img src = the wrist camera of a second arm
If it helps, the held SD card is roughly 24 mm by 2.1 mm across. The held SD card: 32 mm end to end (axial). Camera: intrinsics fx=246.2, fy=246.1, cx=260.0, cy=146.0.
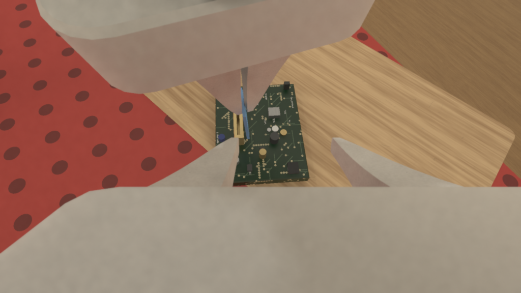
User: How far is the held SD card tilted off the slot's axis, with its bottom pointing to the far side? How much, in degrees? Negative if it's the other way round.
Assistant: -0.5

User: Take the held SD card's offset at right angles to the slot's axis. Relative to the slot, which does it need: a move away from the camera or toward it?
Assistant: away

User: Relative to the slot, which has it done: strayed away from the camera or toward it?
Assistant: toward

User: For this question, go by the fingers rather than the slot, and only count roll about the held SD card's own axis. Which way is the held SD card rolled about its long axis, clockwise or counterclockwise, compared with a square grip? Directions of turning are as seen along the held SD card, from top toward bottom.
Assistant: Clockwise

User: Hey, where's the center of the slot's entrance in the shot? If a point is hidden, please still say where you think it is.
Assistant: (238, 121)

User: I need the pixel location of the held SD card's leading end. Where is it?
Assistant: (246, 125)

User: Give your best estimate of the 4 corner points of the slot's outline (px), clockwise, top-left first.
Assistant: (236, 109), (239, 109), (240, 134), (237, 134)

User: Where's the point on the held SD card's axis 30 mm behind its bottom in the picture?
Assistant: (242, 103)

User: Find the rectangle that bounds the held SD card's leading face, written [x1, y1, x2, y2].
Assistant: [243, 112, 249, 139]

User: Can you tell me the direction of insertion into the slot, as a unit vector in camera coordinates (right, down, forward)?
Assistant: [-0.02, 0.43, 0.90]

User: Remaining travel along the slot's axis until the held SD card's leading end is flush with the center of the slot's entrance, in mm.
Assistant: 6.1 mm

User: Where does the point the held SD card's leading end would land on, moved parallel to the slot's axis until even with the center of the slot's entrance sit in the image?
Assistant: (247, 129)

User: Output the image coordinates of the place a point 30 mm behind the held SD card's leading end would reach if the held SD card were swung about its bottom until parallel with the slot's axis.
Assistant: (245, 103)
